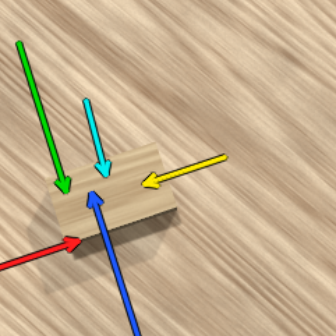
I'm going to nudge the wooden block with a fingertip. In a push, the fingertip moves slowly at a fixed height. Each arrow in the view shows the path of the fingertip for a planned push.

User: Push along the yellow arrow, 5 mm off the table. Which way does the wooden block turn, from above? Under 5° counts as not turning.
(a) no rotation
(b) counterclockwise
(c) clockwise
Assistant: a
